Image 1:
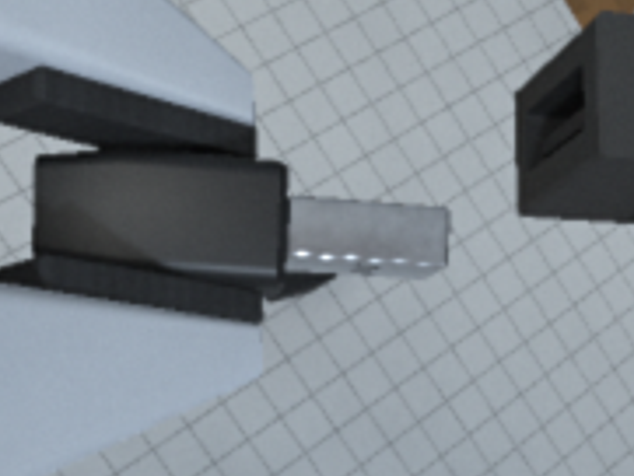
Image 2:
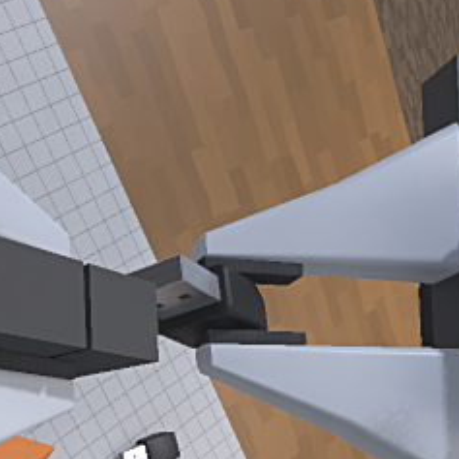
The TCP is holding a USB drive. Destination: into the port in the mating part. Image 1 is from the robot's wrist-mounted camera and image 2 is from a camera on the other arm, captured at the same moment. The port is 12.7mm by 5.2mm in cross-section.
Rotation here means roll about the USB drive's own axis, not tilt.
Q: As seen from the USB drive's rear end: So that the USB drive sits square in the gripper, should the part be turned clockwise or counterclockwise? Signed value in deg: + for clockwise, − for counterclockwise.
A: -7
